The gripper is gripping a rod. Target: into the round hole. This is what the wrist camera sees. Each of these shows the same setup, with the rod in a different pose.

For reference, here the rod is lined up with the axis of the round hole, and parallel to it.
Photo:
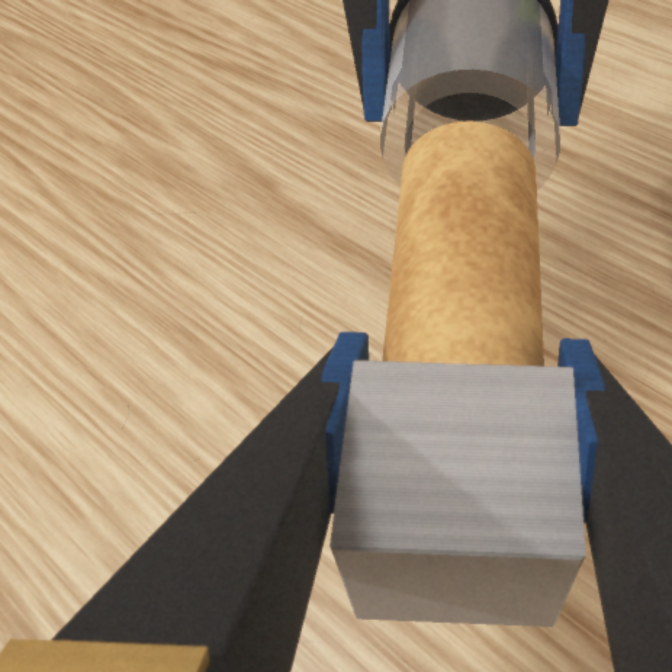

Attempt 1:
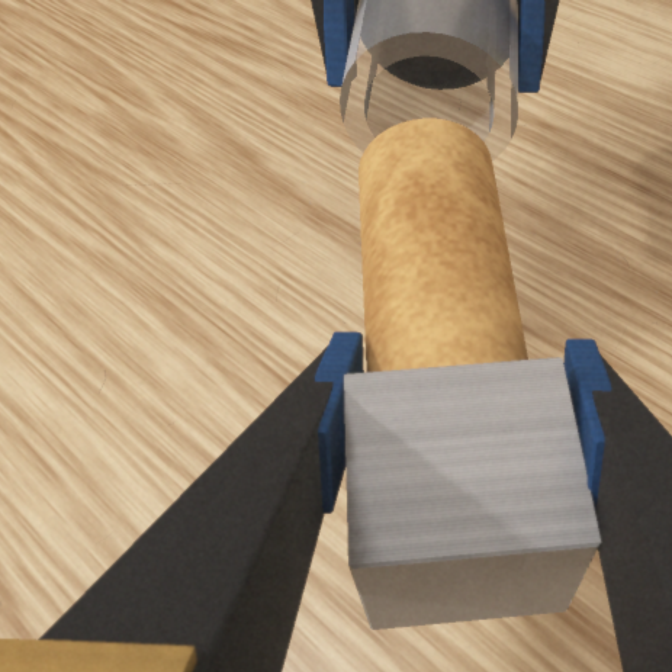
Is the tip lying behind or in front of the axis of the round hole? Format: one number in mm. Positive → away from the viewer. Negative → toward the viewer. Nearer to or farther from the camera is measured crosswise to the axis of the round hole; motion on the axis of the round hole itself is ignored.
2.4
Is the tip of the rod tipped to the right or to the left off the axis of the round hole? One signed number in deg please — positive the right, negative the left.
-8
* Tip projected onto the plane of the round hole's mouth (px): (430, 122)

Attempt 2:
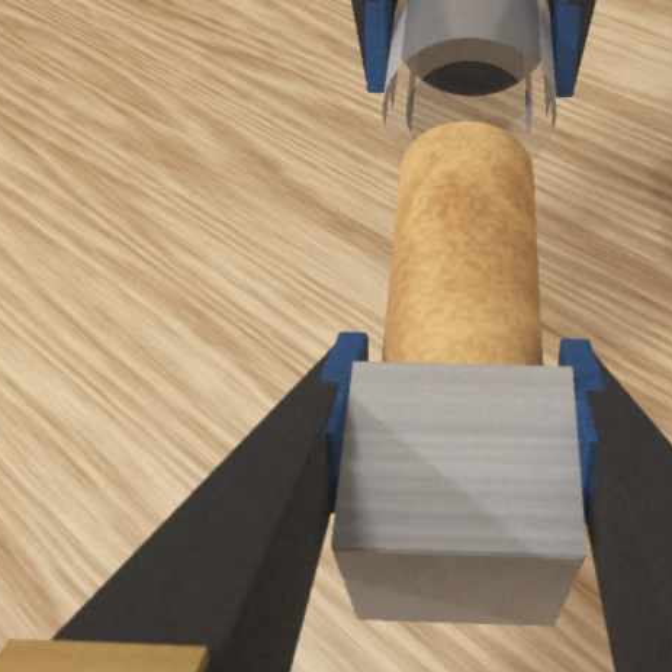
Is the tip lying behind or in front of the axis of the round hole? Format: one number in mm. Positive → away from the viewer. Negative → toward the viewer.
0.1
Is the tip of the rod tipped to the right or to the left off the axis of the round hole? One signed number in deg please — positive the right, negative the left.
0
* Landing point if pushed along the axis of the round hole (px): (468, 117)
